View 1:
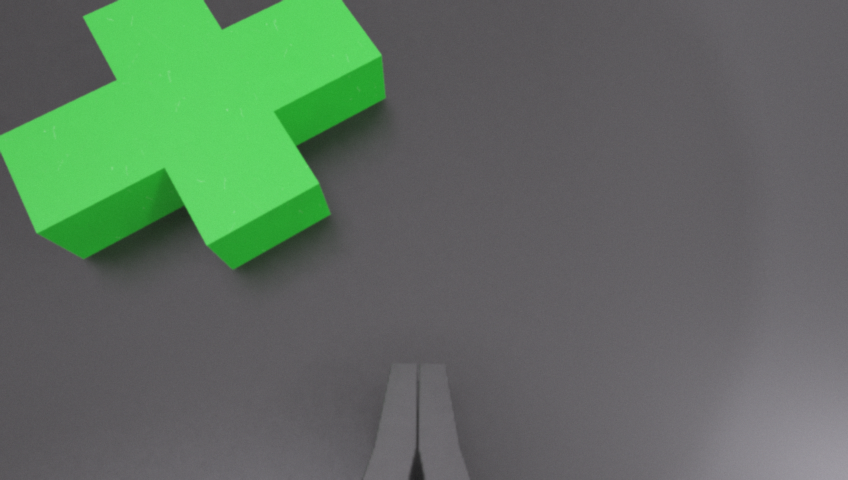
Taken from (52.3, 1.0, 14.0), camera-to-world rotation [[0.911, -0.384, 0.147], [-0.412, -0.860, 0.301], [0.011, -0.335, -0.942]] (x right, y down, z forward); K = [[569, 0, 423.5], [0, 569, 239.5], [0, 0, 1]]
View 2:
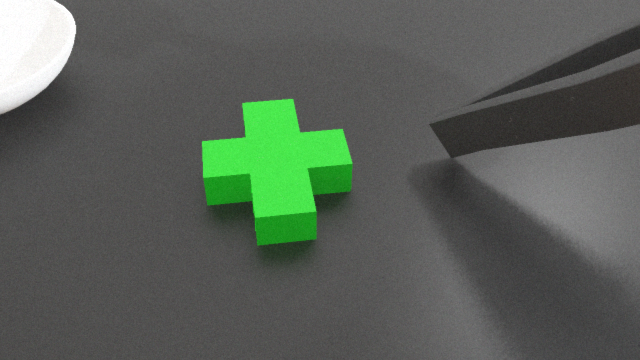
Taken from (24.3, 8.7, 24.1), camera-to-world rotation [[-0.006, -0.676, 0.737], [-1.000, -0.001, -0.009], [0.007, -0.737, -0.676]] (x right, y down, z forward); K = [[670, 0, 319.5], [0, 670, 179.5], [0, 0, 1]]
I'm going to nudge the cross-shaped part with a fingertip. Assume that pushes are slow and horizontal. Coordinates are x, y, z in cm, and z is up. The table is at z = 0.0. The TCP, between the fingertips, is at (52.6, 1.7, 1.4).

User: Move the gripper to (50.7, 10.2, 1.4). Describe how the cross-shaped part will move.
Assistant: It slides along with almost no turn.

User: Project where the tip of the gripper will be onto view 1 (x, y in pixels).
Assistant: (212, 118)

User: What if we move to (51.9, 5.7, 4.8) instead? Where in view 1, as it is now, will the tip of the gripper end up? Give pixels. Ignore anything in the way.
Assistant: (289, 196)

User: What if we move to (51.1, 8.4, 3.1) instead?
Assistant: (227, 136)

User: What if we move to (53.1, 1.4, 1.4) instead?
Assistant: (444, 408)
